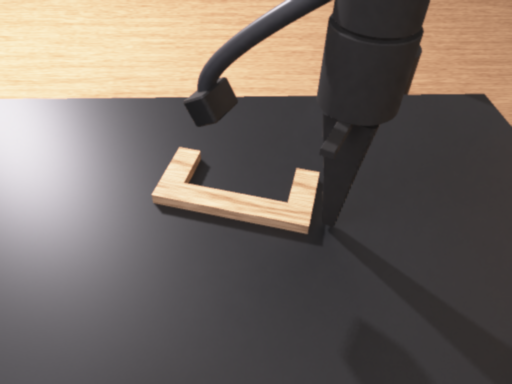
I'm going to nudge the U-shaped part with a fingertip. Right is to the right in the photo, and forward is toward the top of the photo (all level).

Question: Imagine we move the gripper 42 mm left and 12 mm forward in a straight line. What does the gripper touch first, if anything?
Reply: The U-shaped part
